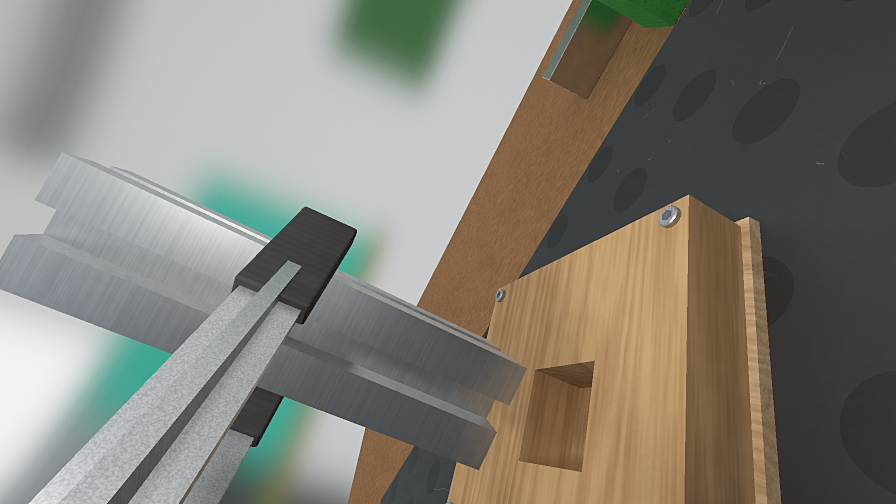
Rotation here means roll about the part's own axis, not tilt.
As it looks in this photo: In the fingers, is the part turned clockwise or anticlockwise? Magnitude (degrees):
31 degrees anticlockwise
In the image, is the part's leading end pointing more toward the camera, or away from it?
away
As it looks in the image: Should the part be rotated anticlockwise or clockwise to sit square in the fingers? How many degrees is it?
31 degrees clockwise
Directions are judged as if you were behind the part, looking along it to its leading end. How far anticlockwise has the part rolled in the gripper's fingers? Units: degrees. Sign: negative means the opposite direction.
31
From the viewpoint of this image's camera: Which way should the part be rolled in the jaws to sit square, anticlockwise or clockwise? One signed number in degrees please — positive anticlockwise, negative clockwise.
-31
